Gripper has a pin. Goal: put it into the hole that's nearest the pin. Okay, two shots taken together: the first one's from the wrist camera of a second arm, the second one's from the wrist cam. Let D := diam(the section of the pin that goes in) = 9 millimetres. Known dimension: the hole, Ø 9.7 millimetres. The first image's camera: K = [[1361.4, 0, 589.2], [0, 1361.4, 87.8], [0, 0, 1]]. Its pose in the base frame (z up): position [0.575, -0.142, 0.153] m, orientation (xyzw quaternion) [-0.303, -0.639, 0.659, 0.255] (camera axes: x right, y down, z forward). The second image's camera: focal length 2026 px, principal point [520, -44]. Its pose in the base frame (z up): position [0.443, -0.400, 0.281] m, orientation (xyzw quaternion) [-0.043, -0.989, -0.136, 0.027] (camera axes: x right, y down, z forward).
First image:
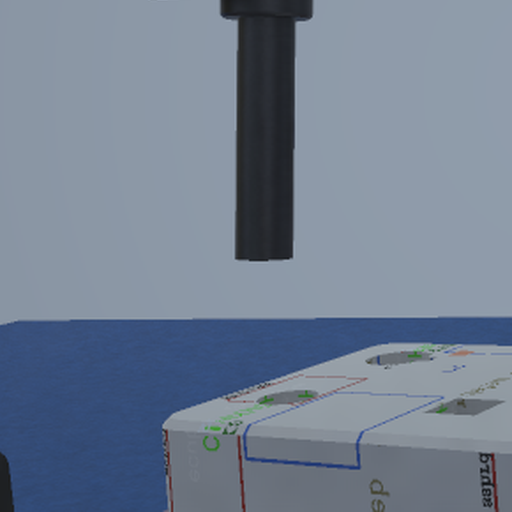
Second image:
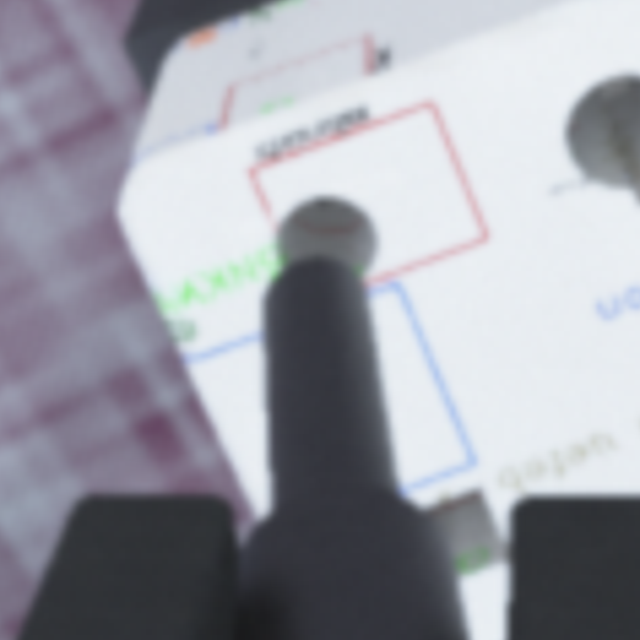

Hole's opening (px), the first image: [287, 397]
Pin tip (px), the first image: [264, 258]
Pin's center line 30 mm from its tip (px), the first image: [266, 69]
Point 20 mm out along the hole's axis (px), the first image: [278, 269]
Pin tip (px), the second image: [315, 307]
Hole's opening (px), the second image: [326, 244]
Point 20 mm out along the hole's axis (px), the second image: [320, 342]
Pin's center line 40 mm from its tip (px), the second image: [346, 598]
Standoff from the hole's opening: 21.7 mm
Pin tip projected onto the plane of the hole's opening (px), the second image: [323, 204]
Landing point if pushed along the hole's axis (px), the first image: [274, 394]

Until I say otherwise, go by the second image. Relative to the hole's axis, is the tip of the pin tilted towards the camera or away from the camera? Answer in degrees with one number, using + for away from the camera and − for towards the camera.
-1

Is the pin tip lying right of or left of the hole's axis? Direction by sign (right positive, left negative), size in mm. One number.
-0.6

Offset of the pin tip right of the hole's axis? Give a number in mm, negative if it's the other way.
-0.6

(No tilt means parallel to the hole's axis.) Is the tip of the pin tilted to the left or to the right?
The tip is tilted to the left.

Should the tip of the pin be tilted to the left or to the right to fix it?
The tip should be tilted to the right.

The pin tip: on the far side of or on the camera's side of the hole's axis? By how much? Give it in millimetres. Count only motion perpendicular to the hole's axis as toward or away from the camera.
Camera's side, 3.9 mm
